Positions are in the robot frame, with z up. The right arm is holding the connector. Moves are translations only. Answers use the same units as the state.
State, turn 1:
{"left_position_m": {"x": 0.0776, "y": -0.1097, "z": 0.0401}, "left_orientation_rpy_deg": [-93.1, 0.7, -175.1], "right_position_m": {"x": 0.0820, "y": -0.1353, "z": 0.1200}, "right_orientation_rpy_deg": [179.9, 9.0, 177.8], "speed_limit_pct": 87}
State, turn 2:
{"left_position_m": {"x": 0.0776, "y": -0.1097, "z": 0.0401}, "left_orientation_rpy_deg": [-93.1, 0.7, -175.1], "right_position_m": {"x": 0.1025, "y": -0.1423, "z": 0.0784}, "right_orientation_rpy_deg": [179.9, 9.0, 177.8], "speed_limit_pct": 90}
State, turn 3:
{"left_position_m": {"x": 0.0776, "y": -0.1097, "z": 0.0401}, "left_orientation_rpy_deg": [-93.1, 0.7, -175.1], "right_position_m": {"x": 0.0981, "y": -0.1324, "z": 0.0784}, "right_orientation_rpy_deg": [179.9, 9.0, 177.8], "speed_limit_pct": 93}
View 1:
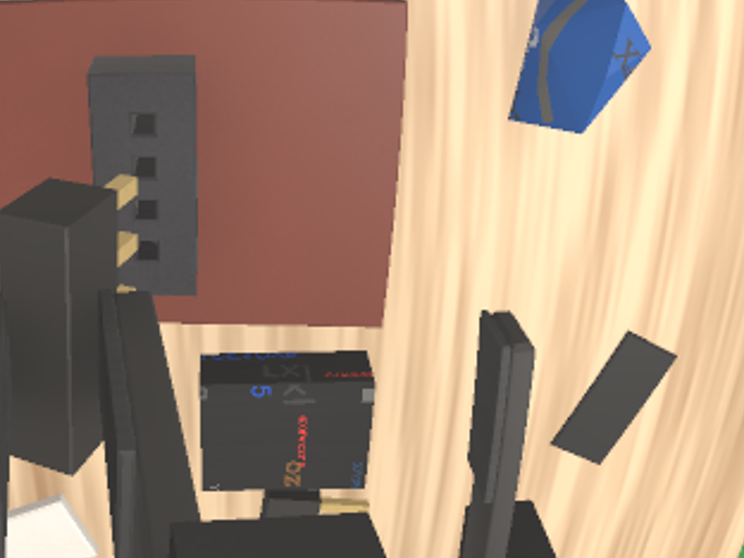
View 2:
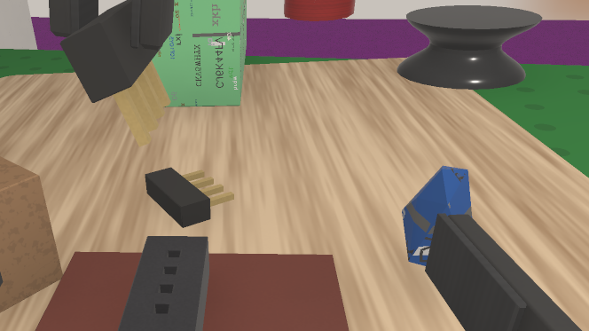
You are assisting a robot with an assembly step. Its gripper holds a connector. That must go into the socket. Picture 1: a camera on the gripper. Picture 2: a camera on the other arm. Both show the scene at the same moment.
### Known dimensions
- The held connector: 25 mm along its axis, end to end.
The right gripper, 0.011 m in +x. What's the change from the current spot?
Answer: {"x": 0.0110, "y": 0.0000, "z": 0.0000}
